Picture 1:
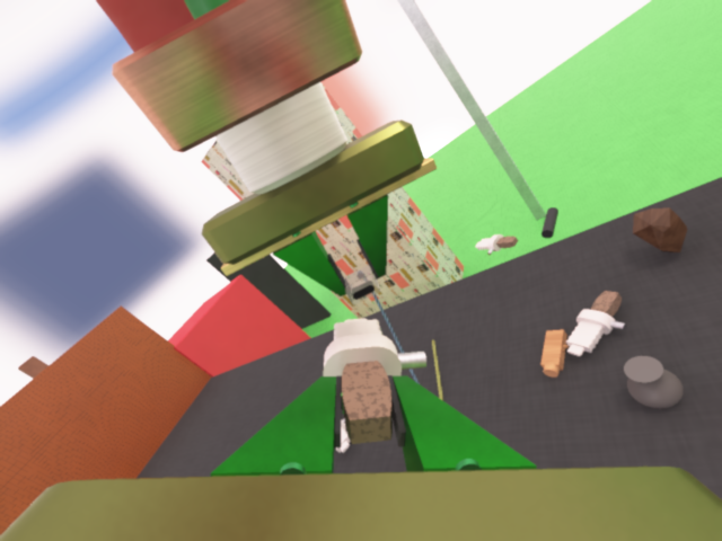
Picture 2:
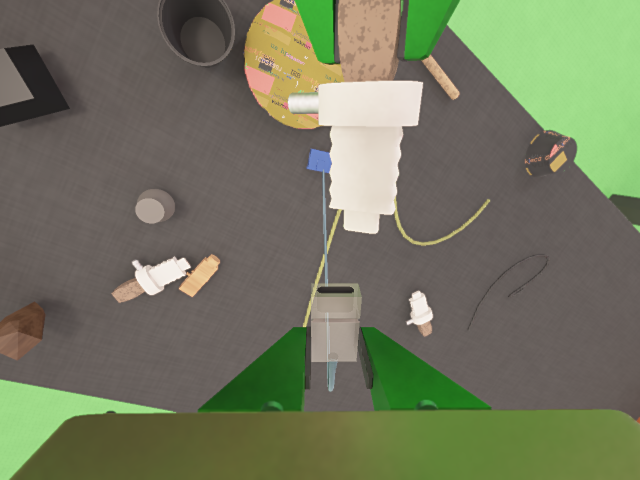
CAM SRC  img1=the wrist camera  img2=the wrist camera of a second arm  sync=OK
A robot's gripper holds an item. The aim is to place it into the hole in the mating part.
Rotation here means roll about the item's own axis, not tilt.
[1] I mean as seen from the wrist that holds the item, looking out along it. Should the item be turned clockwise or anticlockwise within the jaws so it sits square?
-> clockwise
